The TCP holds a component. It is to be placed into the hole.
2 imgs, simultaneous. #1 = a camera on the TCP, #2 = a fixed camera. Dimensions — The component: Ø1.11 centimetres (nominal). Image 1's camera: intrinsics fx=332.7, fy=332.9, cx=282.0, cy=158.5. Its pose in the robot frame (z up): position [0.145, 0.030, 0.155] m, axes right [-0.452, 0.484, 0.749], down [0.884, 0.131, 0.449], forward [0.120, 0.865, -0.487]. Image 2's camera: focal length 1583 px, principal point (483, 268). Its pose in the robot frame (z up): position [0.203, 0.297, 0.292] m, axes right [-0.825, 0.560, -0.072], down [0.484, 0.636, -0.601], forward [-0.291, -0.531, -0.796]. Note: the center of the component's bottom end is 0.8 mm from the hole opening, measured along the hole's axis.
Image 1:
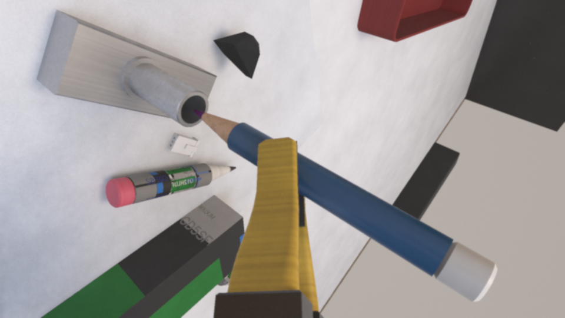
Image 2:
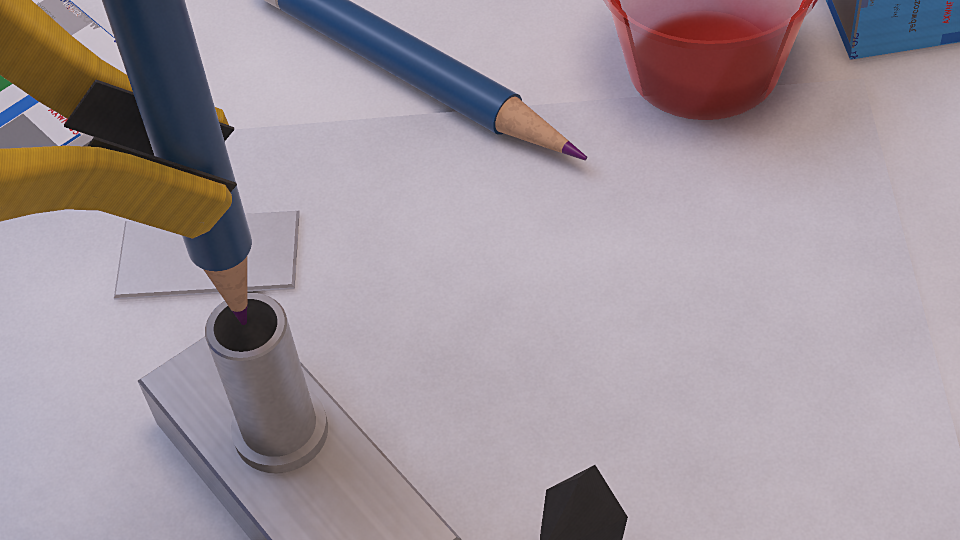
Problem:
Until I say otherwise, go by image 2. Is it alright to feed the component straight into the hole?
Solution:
Yes. It's lined up and straight, so push it straight in.
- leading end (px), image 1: (194, 110)
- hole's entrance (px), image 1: (193, 109)
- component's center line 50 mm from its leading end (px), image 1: (295, 170)
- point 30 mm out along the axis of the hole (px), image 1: (247, 142)
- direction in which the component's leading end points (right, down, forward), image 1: [-0.77, -0.45, 0.46]
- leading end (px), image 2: (243, 322)
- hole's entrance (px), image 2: (245, 325)
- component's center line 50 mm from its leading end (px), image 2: (189, 148)
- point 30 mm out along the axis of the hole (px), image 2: (211, 223)
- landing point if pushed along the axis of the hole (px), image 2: (244, 325)
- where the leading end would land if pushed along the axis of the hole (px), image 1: (193, 109)
